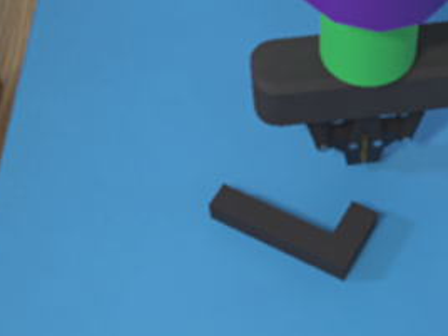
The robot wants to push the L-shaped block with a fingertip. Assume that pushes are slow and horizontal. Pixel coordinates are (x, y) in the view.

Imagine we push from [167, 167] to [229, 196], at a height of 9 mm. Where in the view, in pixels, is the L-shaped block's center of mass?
[298, 231]

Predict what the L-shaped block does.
It slides along with almost no turn.
